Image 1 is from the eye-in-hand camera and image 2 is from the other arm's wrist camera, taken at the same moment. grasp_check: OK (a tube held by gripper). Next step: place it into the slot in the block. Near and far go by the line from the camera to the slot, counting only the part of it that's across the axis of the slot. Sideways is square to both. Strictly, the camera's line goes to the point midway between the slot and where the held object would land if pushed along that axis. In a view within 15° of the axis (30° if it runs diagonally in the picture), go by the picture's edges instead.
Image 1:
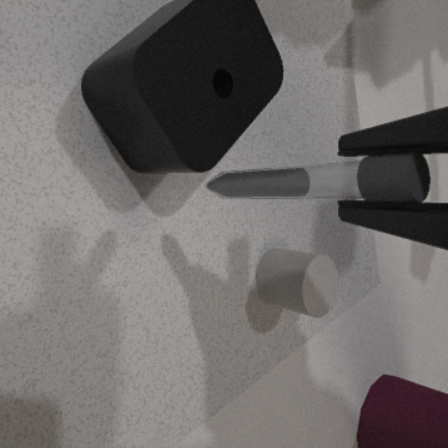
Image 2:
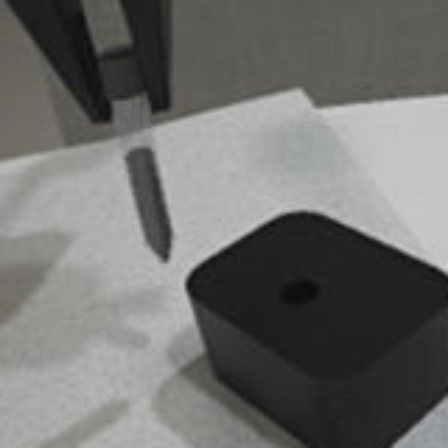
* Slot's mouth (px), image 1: (224, 83)
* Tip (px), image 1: (207, 186)
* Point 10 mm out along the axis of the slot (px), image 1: (245, 78)
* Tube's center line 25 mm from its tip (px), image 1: (268, 183)
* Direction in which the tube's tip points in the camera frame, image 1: [-0.57, 0.05, 0.82]
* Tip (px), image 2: (165, 262)
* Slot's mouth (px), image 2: (298, 291)
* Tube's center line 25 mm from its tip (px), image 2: (147, 189)
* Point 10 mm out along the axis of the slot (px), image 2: (292, 262)
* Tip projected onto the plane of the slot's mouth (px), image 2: (170, 279)
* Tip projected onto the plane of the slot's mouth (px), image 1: (194, 185)
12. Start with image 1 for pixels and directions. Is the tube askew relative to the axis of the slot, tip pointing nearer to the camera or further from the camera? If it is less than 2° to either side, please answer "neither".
neither
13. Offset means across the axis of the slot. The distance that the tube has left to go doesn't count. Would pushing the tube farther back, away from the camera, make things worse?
No
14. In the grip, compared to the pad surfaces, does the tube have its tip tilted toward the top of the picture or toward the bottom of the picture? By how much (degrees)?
3° down
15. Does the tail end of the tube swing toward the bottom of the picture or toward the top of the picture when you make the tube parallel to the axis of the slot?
Down
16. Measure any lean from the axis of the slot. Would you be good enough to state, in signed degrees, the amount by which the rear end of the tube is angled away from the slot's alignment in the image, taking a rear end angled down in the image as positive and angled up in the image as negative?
-3°
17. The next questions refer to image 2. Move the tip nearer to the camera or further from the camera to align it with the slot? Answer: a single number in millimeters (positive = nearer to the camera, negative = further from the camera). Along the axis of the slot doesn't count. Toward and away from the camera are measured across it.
+22.1
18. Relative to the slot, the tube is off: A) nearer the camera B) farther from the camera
B
